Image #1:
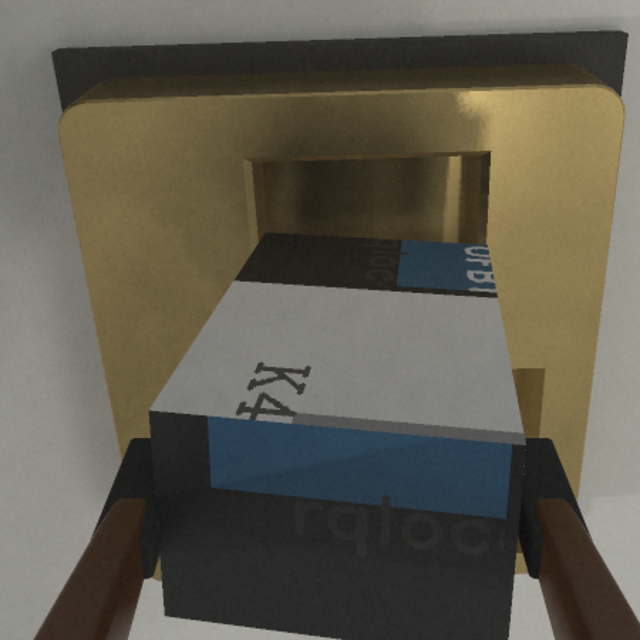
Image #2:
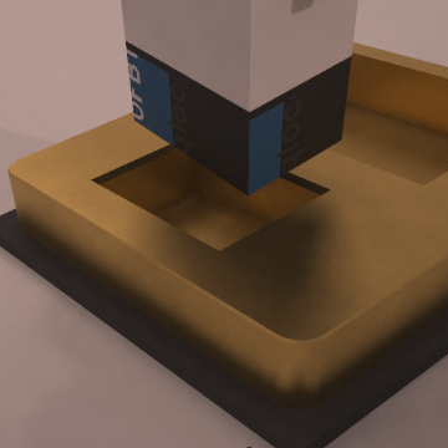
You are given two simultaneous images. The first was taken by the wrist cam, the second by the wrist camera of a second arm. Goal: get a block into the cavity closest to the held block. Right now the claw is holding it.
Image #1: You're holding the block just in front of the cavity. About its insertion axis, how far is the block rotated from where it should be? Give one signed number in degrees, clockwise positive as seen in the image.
+2°

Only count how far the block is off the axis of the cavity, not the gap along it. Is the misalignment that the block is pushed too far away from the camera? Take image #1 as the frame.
Yes

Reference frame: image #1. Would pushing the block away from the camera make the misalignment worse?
Yes

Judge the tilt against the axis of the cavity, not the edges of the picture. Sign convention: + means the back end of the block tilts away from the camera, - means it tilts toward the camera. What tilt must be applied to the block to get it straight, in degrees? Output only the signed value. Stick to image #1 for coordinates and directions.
+6

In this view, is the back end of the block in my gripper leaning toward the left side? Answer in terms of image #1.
Yes

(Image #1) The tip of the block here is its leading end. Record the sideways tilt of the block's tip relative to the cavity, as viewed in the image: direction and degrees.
Right, 7°
